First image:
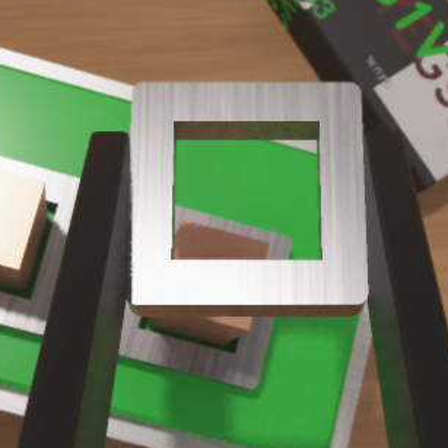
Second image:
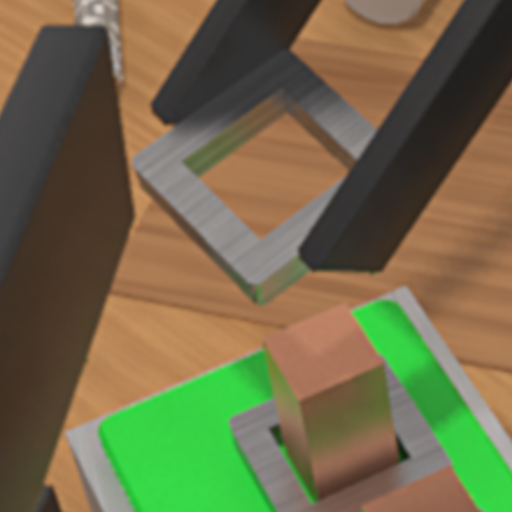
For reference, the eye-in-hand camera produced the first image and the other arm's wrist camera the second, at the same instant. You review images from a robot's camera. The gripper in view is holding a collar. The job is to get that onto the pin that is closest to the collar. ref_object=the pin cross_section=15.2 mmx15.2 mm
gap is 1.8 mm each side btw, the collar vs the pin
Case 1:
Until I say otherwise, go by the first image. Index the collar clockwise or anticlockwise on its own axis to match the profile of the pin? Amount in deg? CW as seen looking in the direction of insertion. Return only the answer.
13° clockwise
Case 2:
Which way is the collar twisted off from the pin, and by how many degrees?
Counterclockwise, 13°
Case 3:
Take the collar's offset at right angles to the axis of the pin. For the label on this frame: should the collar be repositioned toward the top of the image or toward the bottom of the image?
Bottom
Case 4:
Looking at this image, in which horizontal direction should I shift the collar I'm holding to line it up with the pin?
To the right.
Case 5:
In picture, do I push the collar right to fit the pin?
Yes
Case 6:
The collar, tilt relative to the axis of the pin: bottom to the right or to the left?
right
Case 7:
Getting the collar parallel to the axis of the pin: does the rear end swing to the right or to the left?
right
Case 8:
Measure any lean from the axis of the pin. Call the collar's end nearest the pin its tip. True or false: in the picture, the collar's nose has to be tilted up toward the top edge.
True
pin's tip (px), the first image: (216, 274)
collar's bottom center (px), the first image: (246, 206)
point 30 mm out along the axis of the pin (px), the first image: (243, 245)
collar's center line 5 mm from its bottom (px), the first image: (246, 193)
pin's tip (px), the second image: (322, 350)
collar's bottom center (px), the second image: (277, 186)
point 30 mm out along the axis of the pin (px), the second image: (299, 225)
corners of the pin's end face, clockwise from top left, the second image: (261, 338), (345, 302), (384, 362), (298, 400)
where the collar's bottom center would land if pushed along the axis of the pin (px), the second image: (311, 366)
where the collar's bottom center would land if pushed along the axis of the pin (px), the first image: (208, 254)
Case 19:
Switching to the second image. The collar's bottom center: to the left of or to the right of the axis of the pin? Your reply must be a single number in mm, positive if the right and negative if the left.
-2.2
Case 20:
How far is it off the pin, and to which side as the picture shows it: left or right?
2.2 mm to the left
